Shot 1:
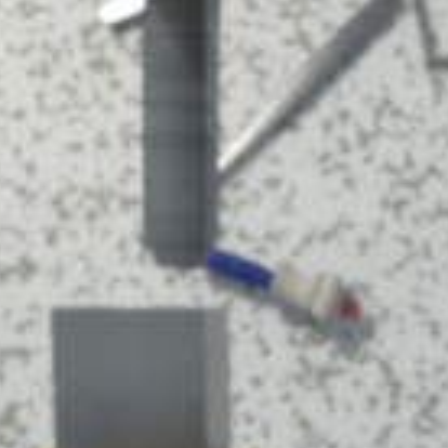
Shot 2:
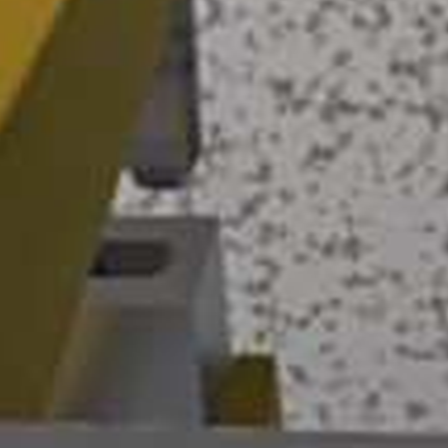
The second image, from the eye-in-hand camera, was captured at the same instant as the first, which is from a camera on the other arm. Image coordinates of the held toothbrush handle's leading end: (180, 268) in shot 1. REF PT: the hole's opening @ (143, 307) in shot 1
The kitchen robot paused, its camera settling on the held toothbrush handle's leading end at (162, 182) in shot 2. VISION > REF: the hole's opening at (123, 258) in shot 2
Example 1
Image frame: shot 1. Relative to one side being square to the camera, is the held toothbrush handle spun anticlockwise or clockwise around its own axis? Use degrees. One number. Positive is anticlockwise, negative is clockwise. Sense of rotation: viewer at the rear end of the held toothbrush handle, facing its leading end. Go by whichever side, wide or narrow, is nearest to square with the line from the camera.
-16
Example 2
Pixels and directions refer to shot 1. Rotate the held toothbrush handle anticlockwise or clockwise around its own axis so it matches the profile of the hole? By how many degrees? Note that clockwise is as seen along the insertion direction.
0°
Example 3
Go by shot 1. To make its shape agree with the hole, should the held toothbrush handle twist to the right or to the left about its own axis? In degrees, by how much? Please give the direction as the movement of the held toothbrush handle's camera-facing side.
0°
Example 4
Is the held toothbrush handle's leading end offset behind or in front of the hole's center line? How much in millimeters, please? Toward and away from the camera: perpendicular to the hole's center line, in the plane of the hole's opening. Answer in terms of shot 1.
behind, 4.4 mm
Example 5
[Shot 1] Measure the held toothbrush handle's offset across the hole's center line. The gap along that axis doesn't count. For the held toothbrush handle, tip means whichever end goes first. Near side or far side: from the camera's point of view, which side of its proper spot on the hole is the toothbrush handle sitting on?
Far side
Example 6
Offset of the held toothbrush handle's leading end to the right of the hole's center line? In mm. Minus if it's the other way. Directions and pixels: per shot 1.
4.4
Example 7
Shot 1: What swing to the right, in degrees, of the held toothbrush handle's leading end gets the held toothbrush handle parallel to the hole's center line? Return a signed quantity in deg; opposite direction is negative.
1
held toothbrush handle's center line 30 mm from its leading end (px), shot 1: (181, 19)
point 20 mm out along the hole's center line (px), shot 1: (139, 135)
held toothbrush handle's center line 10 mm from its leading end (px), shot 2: (156, 101)
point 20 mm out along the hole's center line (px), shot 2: (105, 94)
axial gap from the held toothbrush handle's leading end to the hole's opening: 4.8 mm
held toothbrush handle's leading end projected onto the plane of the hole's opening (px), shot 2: (165, 219)
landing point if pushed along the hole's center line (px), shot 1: (181, 307)
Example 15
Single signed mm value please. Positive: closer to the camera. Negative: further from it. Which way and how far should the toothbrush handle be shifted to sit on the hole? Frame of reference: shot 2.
4.2
